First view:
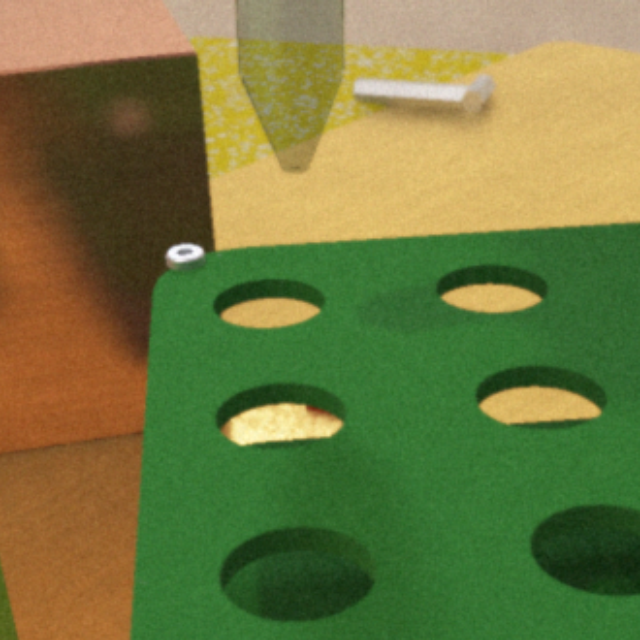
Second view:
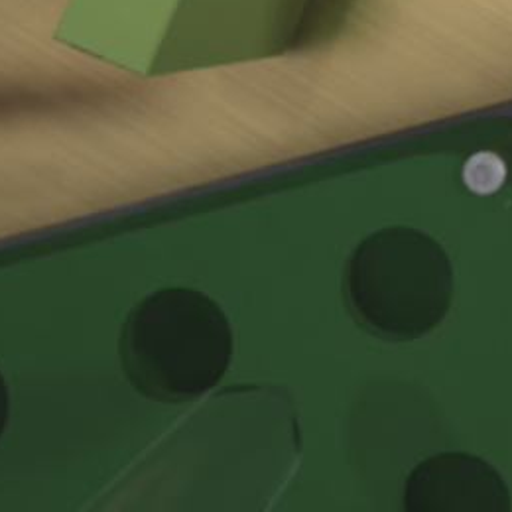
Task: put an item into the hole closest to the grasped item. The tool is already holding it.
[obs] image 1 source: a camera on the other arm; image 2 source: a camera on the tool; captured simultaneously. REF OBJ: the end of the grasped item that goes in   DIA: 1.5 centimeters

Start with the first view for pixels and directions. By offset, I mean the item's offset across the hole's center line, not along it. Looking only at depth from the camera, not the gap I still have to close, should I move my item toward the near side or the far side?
Toward the far side.
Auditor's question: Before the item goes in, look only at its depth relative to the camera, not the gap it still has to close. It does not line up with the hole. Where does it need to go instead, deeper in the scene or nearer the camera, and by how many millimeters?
Deeper in the scene, 8 mm
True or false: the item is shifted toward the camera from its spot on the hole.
True
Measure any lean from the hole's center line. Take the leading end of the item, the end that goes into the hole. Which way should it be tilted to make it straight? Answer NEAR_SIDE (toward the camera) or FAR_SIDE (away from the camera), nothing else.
FAR_SIDE
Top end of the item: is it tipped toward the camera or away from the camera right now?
away
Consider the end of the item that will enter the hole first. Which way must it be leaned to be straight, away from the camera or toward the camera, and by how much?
Away from the camera, 5°
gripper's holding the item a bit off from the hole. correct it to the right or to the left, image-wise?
to the left
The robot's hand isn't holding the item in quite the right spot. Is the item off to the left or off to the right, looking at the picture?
It's off to the right.
